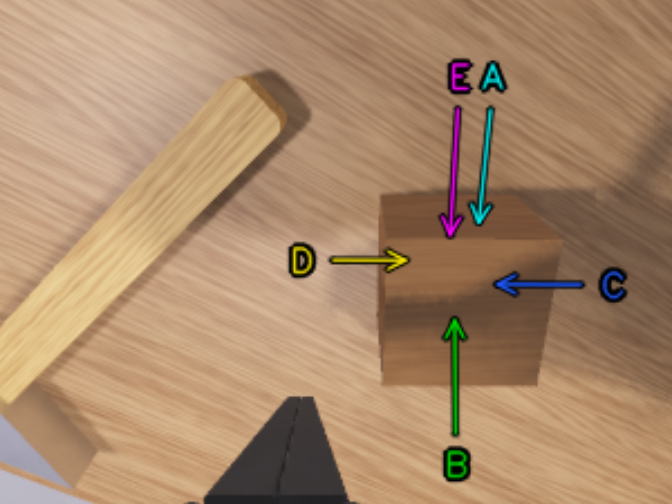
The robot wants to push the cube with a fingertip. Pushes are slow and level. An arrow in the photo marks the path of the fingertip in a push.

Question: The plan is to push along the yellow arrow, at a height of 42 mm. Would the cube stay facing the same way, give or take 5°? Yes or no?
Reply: No

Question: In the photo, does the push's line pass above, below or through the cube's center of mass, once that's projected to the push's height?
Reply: Above it

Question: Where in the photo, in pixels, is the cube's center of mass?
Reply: [453, 284]

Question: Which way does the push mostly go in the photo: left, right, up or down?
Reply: right

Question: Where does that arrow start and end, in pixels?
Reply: From [332, 260] to [405, 260]
